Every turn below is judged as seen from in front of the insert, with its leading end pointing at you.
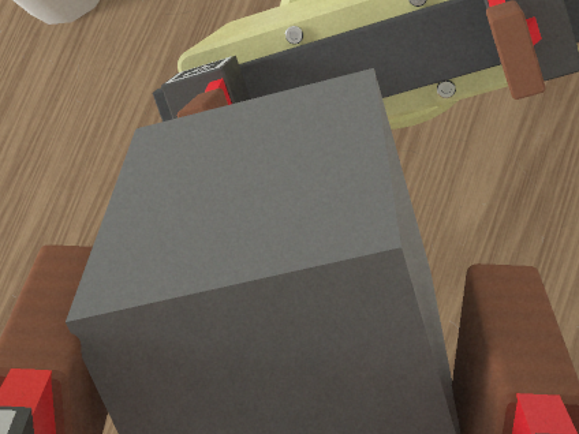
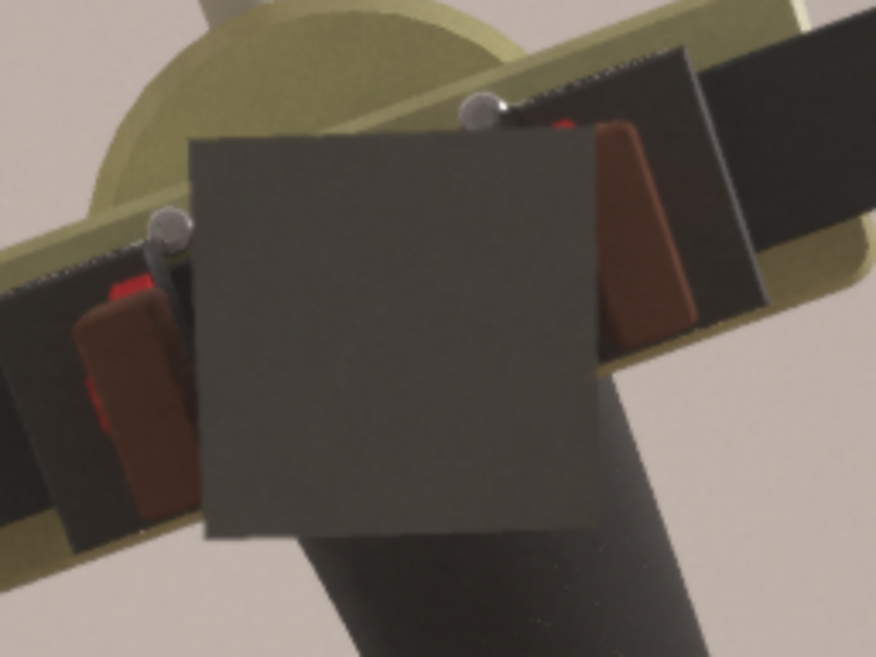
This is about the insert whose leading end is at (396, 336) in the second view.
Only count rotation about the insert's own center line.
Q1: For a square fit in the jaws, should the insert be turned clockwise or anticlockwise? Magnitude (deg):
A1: 18° anticlockwise

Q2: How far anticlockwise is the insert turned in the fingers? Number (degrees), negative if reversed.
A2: -18
